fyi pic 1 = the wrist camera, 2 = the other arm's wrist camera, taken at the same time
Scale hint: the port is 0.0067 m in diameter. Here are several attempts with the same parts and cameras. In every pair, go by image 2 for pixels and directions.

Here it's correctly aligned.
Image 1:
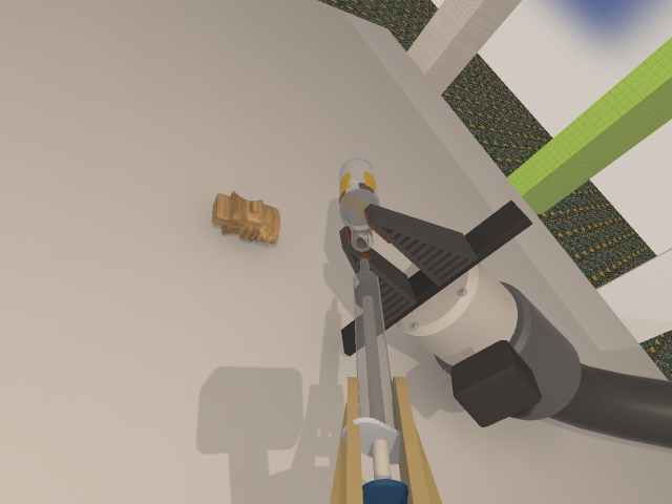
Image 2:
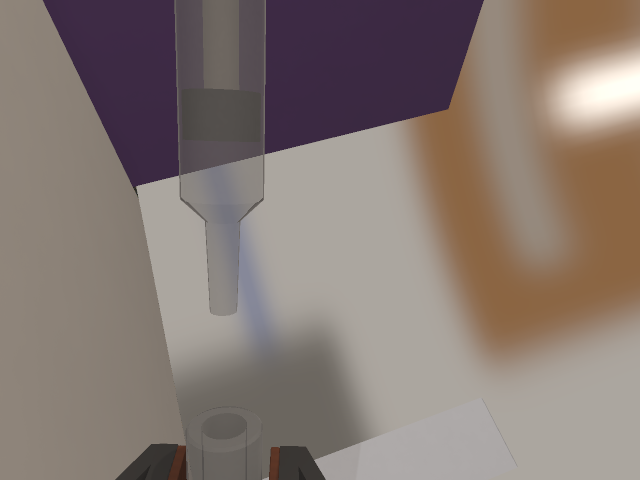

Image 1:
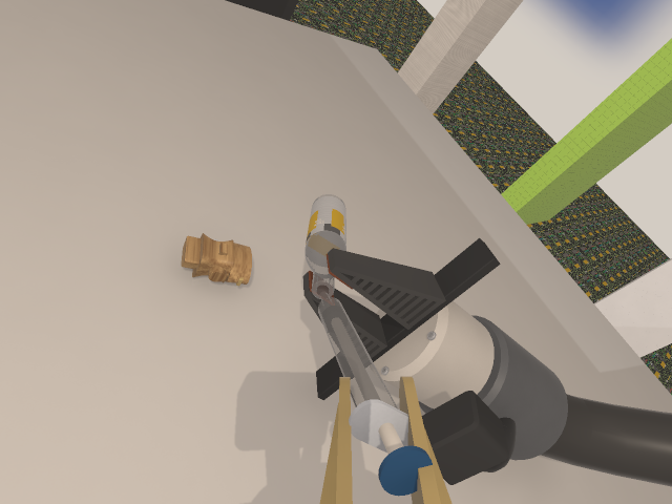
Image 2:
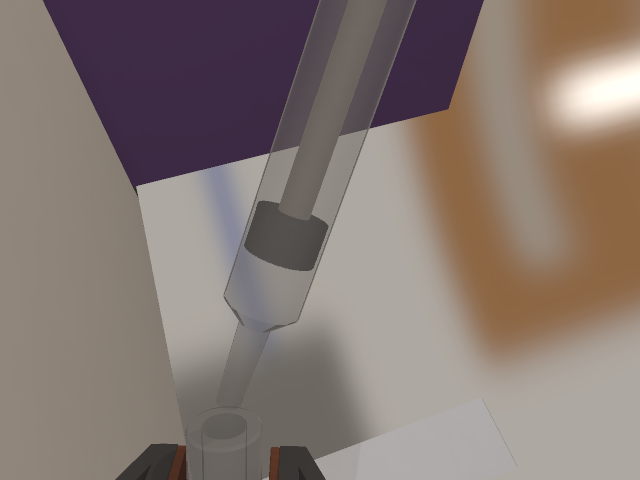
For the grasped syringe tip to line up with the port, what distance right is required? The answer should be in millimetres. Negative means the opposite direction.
-0.6
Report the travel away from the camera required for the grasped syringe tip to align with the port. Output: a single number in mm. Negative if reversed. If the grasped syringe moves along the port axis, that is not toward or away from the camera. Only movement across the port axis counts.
+0.3
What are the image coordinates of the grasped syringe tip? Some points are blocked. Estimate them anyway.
(228, 401)

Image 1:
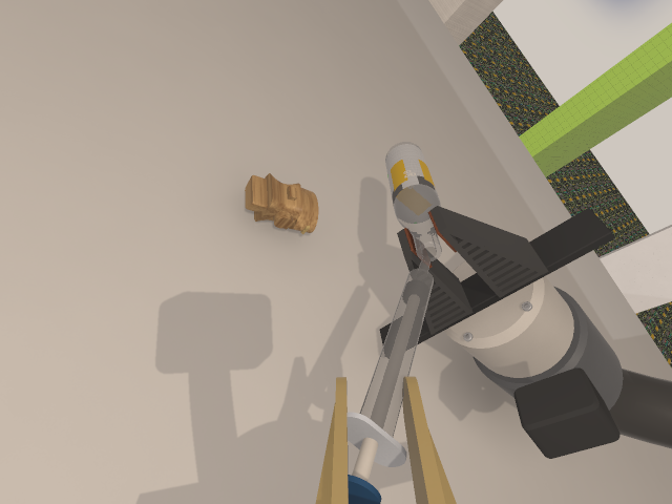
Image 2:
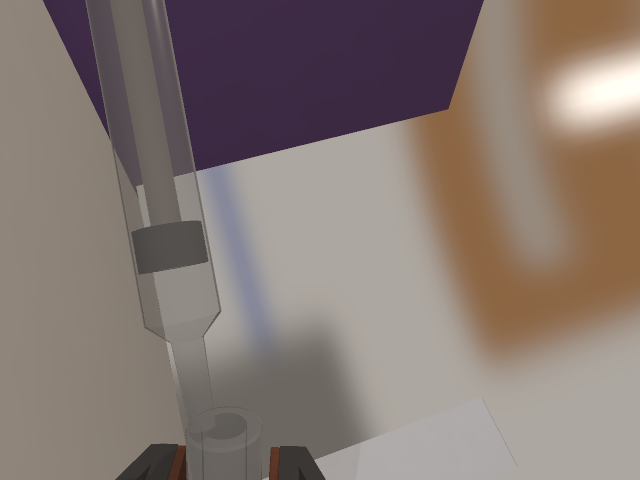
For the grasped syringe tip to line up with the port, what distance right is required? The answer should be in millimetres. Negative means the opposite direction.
+3.0
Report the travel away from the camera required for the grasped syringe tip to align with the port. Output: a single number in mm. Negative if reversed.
+1.2
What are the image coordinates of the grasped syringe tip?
(203, 427)
